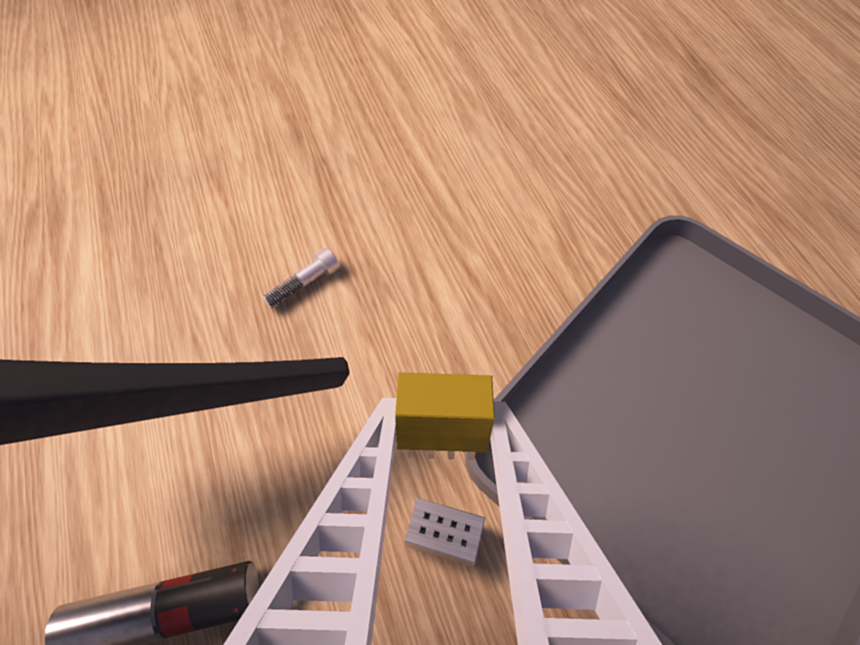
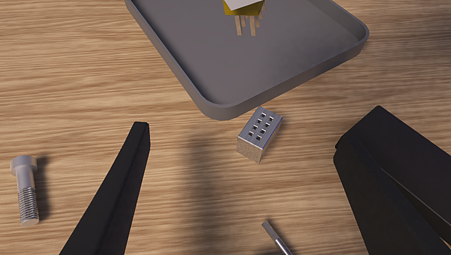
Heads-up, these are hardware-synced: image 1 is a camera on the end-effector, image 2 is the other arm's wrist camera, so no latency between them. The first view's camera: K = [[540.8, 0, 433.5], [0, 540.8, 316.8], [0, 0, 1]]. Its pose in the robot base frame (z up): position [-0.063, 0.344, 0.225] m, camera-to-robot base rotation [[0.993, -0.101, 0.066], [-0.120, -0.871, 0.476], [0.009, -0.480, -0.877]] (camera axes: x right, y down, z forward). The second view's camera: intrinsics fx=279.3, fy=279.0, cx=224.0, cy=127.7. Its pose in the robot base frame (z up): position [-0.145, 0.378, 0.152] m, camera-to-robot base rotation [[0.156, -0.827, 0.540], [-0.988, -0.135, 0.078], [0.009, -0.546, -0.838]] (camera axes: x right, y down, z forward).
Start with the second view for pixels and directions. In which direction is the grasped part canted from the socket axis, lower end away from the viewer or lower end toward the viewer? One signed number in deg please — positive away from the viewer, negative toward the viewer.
-2
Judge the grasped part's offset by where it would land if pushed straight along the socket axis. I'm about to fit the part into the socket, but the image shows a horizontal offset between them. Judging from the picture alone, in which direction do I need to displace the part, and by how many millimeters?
Right, 11.1 mm.
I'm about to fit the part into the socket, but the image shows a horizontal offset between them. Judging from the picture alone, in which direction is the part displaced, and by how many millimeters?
Left, 11.1 mm.
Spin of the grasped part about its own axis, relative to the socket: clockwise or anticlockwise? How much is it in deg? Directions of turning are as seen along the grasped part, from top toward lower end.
anticlockwise, 14°
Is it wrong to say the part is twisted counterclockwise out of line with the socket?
No
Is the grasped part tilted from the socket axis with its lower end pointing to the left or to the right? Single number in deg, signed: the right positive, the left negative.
+11
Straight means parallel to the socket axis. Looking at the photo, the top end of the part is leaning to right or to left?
left
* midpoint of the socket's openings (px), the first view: [445, 529]
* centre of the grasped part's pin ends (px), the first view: [441, 446]
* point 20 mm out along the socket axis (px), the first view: [446, 520]
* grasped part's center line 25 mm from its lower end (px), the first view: [445, 395]
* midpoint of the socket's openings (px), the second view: [260, 126]
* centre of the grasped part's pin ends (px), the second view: [252, 21]
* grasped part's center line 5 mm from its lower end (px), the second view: [251, 8]
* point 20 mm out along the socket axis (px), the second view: [265, 104]
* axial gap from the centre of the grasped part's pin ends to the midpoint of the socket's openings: 69.3 mm
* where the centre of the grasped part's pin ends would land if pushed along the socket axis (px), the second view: [241, 125]
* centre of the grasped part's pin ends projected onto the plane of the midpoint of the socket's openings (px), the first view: [437, 497]
